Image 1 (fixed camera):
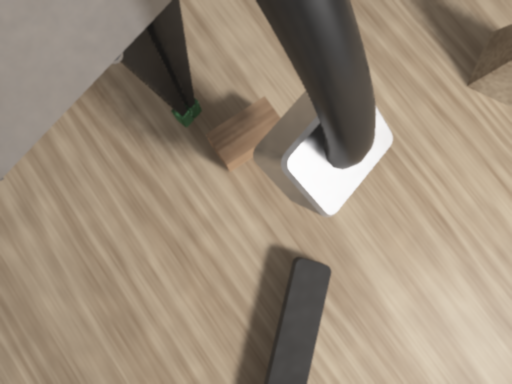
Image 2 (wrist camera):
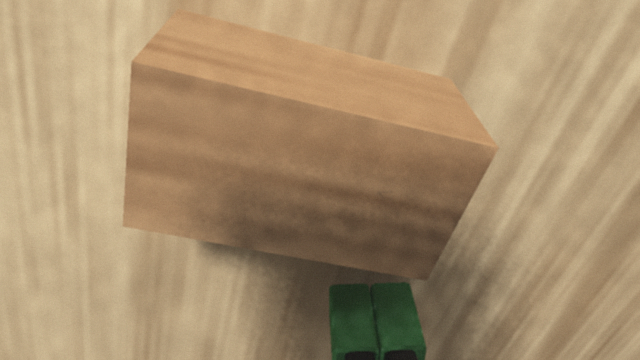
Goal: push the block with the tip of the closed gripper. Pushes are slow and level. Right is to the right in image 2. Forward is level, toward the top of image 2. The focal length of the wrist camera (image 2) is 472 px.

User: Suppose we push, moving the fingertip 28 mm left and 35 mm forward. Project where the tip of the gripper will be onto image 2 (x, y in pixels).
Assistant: (188, 129)

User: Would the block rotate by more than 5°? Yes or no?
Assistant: Yes

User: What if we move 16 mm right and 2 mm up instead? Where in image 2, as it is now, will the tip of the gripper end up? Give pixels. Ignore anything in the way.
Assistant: (459, 301)
